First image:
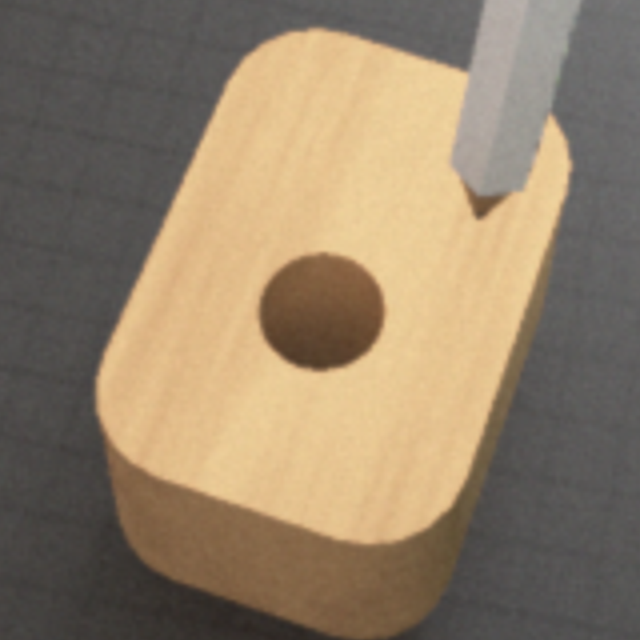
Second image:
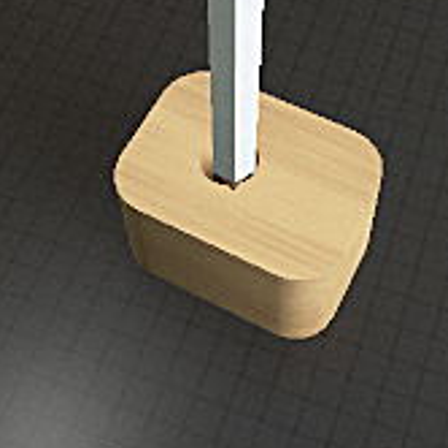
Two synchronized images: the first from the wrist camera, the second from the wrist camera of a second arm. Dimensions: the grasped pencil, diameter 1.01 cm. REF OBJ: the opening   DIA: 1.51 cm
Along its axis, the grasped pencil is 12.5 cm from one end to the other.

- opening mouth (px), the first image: (322, 311)
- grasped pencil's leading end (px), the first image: (478, 216)
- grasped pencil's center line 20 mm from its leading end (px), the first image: (500, 129)
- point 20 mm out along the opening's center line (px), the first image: (322, 238)
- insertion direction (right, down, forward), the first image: [-0.08, 0.57, 0.82]
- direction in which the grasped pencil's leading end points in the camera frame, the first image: [-0.14, 0.60, 0.79]
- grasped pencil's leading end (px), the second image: (233, 188)
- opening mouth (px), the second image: (229, 159)
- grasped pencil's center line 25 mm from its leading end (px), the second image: (233, 135)
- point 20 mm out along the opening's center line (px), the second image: (226, 114)
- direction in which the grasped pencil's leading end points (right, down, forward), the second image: [-0.02, 0.50, 0.87]
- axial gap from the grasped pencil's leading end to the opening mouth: 17.4 mm
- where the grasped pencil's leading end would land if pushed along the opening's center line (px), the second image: (235, 223)
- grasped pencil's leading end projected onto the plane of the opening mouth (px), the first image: (470, 279)
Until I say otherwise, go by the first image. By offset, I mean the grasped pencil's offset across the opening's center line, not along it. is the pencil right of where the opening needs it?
yes
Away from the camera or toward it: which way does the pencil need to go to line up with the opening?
toward
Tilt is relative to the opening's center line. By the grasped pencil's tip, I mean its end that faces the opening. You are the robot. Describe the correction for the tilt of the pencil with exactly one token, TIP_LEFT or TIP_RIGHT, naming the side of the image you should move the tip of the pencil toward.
TIP_RIGHT
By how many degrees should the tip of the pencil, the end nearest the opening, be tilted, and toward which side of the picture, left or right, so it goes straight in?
3.4° to the right
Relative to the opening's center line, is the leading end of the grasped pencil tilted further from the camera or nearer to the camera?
nearer
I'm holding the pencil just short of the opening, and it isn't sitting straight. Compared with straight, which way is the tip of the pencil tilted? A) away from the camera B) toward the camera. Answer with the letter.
B
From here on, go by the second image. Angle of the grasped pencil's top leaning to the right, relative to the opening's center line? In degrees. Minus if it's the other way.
1.3
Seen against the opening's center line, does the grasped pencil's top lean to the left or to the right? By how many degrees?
right, 1.3°
